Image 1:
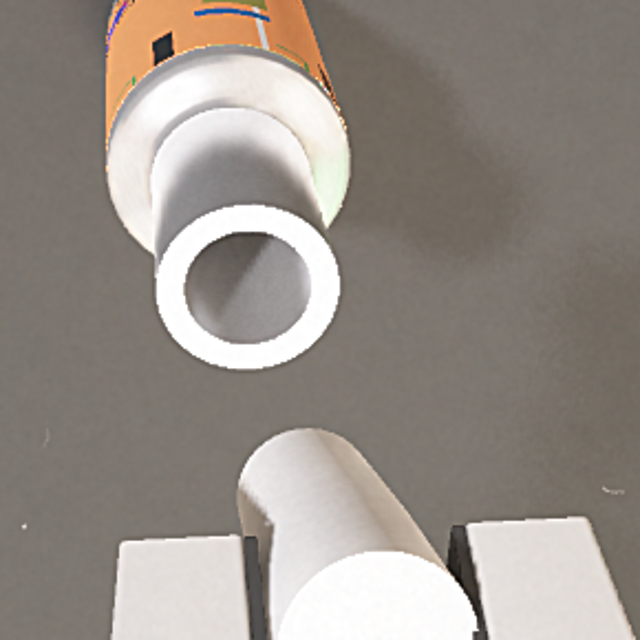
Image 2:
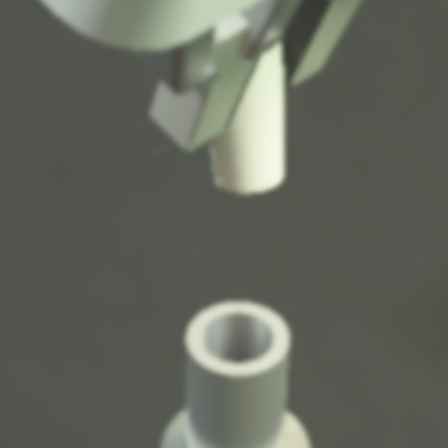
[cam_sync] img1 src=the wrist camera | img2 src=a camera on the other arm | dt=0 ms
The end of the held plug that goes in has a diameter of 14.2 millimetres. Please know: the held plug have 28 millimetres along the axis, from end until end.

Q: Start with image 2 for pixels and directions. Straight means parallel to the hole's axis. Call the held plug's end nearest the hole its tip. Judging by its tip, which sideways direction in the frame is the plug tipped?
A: Right
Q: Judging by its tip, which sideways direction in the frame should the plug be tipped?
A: Left
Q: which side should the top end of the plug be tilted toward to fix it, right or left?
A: right
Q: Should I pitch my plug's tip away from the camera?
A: Yes.
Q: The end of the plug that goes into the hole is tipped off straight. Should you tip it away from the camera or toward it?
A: away
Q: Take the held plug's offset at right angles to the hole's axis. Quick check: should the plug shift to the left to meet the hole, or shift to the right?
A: It should shift to the left.
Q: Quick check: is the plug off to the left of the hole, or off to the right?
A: It's off to the right.
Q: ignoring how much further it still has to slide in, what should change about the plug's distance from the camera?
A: make it closer
